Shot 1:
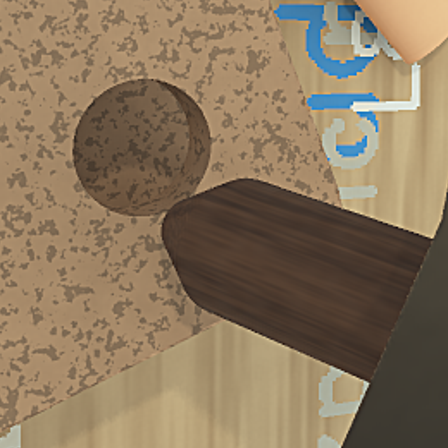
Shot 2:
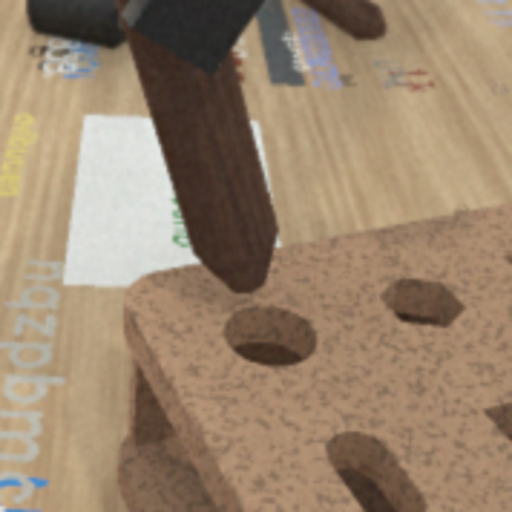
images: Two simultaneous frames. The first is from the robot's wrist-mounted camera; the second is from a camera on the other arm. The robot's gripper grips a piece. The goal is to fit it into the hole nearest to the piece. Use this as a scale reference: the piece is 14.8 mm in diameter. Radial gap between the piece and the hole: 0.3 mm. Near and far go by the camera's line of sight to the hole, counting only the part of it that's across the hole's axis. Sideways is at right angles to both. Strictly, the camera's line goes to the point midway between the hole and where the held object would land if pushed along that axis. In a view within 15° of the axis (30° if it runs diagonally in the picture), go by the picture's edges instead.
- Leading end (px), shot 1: (185, 226)
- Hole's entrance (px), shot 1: (143, 148)
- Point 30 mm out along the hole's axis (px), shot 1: (236, 185)
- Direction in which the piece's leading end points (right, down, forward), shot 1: [-0.76, -0.19, 0.63]
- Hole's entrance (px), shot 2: (270, 335)
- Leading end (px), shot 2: (247, 283)
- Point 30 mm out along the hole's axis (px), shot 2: (290, 178)
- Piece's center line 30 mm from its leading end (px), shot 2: (202, 124)
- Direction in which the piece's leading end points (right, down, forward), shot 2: [0.29, 0.87, 0.39]
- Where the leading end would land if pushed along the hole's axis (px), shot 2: (245, 302)
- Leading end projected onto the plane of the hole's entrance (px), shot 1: (173, 220)

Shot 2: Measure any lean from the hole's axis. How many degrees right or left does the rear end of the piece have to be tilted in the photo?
19° right.

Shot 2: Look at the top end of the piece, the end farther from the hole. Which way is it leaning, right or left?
Left

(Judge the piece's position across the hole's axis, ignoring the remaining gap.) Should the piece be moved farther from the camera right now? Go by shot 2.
No

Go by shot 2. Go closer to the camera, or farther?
Closer.

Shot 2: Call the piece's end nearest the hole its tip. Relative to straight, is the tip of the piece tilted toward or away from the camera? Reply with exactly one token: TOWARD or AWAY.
TOWARD

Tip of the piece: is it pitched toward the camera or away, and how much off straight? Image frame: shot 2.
Toward, 3°

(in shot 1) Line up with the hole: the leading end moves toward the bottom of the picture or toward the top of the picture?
Up

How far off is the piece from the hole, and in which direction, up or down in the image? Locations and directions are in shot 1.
6 mm down
